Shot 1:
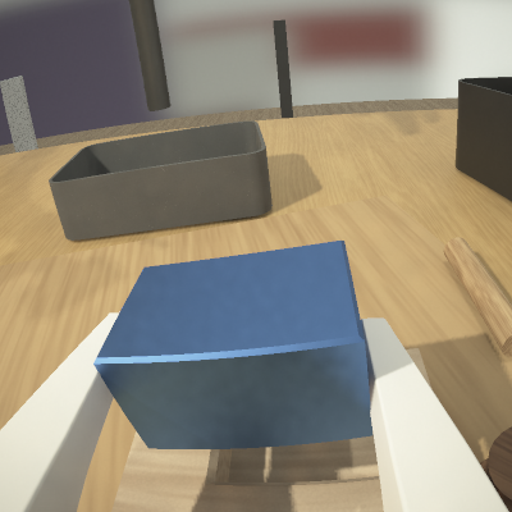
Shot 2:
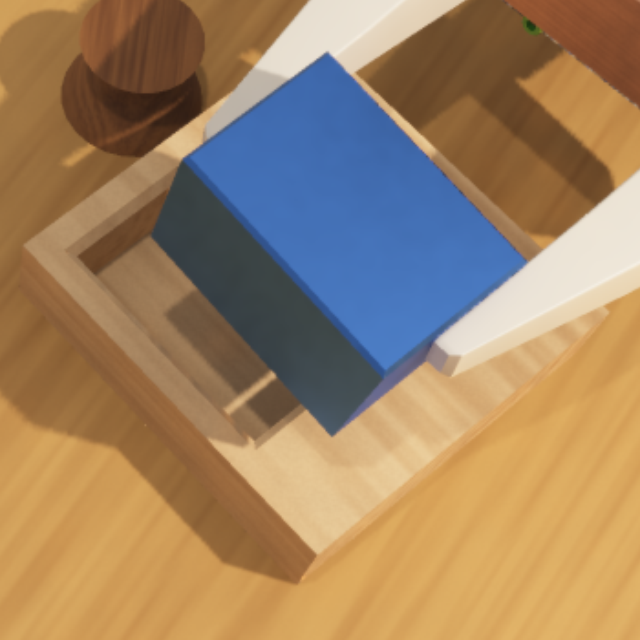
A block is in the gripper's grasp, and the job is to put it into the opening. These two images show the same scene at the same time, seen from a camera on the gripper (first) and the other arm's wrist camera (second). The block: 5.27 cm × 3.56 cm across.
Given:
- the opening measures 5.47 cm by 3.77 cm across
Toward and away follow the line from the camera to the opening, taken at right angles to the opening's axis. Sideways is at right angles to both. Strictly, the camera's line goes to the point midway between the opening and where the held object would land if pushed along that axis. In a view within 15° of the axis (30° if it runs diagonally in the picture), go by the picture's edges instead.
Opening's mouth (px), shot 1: (315, 421)
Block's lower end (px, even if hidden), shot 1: (260, 392)
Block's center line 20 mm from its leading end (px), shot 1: (241, 336)
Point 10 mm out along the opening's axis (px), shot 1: (314, 400)
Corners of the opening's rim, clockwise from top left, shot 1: (228, 377), (398, 367), (423, 466), (213, 478)
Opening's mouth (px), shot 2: (232, 290)
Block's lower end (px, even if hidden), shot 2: (305, 285)
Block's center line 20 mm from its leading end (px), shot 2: (336, 238)
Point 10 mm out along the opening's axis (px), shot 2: (241, 266)
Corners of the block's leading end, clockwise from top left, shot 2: (155, 239), (282, 144), (456, 331), (330, 433)
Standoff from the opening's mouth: 17.8 mm
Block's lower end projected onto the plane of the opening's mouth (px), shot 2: (286, 328)
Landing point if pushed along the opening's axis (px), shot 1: (268, 431)

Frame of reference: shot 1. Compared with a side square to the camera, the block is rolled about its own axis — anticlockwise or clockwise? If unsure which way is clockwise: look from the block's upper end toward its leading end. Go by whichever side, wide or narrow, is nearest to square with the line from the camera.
Clockwise

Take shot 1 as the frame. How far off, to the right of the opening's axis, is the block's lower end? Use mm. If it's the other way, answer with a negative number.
-13.7

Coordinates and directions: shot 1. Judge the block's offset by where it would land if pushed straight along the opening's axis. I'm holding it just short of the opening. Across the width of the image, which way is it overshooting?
To the left.

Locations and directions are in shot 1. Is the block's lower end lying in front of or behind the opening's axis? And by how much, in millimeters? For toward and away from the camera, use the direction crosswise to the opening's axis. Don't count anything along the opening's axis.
In front, 1.1 mm

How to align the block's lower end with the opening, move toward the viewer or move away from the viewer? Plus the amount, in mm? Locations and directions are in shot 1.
Away, 1.1 mm

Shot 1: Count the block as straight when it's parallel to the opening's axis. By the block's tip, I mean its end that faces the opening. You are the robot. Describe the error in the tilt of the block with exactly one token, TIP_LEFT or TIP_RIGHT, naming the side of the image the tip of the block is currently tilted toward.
TIP_RIGHT

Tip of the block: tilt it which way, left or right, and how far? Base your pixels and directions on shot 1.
5° to the left

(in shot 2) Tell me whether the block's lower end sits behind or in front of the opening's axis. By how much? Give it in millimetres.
In front, 3.8 mm
